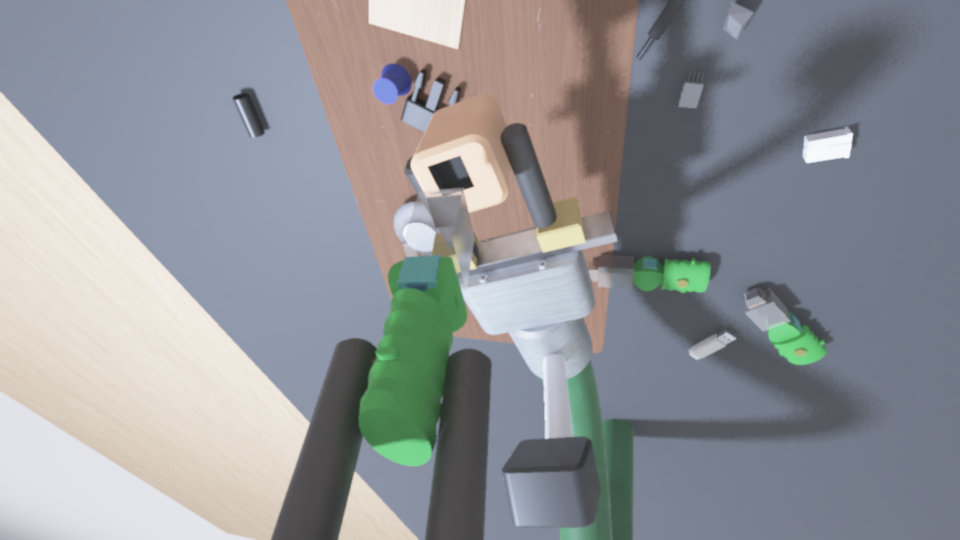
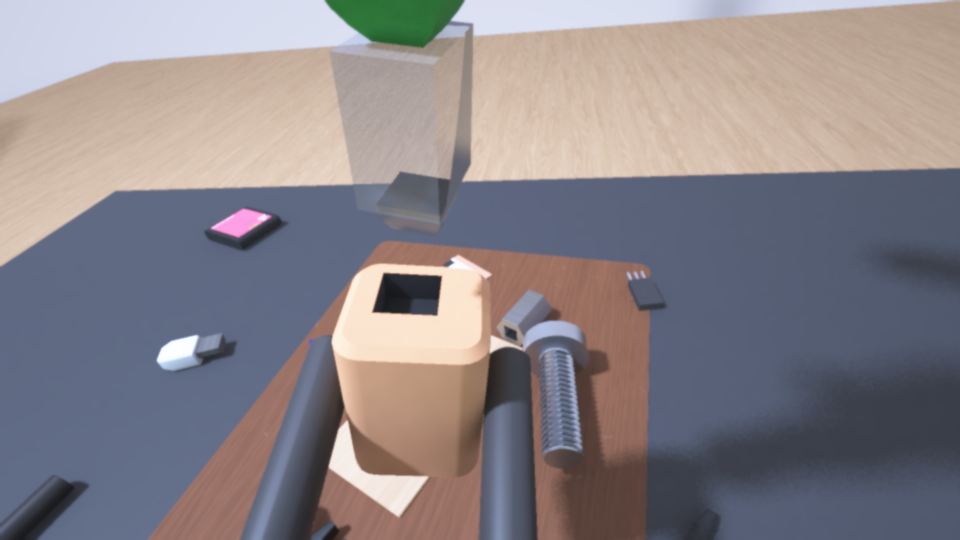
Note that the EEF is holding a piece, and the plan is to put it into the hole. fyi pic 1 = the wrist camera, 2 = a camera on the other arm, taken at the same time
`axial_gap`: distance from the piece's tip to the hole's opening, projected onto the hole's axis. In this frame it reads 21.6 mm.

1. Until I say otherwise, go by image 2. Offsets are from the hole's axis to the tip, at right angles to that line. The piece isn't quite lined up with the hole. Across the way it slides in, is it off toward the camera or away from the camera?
toward
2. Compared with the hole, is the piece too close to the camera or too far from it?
Too close
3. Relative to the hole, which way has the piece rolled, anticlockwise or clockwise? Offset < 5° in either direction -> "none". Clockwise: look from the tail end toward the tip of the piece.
Clockwise
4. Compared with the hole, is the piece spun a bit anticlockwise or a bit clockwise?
clockwise
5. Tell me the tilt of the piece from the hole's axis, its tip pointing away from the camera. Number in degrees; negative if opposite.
4.4
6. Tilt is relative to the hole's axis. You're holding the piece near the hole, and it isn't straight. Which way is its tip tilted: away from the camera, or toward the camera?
away
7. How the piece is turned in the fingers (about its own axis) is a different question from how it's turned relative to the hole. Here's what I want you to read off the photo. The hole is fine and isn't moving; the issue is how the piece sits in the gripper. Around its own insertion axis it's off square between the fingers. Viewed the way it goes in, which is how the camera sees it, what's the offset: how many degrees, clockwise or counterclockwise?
14.6 degrees counterclockwise
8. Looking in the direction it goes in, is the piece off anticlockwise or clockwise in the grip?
anticlockwise
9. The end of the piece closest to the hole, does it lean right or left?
It leans right.
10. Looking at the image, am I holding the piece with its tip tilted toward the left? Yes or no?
No
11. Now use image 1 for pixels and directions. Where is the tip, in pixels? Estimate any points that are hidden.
(451, 201)
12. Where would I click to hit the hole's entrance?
(451, 176)
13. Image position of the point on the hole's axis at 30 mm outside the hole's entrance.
(439, 215)
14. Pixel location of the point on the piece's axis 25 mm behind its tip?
(441, 244)
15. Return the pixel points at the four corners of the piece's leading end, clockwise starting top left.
(436, 192), (460, 190), (465, 210), (441, 212)
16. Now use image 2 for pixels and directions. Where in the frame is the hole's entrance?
(409, 293)
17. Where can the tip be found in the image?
(420, 219)
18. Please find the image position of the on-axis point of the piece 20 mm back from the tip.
(414, 132)
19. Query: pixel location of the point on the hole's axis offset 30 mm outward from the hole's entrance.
(404, 182)
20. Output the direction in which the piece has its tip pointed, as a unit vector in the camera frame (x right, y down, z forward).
[-0.04, 0.74, 0.68]
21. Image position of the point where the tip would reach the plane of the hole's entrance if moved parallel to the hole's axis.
(422, 294)
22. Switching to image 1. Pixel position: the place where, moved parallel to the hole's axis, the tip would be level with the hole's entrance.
(458, 174)
